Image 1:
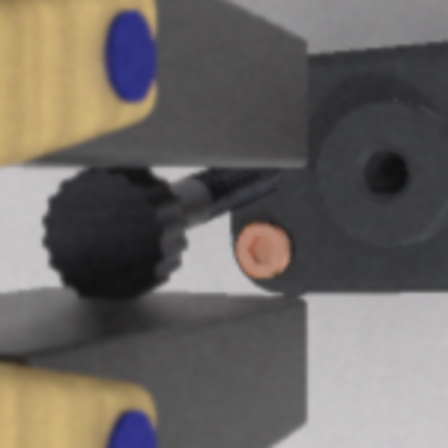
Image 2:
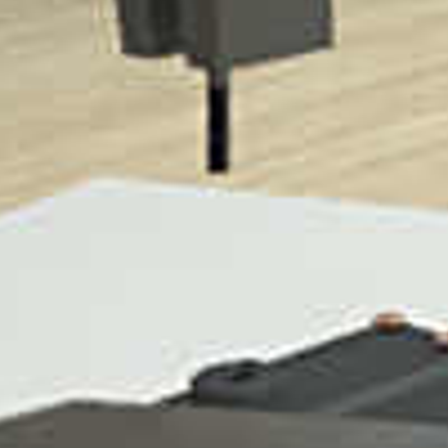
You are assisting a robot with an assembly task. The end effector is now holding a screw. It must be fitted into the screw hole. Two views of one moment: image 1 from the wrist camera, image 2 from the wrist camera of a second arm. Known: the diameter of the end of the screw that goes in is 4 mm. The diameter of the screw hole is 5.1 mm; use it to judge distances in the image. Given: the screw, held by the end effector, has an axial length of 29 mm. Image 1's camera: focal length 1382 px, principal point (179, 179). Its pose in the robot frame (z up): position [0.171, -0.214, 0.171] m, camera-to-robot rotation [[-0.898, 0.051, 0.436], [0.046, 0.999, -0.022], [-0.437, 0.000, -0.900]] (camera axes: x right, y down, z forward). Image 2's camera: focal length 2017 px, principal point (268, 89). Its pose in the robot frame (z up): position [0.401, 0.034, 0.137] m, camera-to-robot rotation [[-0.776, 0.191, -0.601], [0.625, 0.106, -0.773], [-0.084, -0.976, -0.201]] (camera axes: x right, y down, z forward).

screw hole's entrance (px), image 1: (383, 173)
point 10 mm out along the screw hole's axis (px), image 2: (232, 316)
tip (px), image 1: (261, 172)
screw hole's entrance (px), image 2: (237, 375)
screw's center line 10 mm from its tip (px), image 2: (218, 111)
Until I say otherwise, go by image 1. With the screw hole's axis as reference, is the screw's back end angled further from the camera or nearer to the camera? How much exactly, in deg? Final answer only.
0°
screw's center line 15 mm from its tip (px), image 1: (187, 202)
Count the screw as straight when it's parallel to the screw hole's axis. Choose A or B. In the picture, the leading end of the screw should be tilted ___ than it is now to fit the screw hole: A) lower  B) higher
A
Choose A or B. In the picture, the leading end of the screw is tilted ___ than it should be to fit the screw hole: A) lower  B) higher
B
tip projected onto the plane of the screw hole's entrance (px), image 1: (382, 174)
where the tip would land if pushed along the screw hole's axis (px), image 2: (237, 375)
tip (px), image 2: (218, 171)
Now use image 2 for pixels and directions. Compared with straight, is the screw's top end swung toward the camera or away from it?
The top end is swung toward the camera.
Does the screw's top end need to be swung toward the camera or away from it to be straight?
The top end needs to be swung away from the camera.
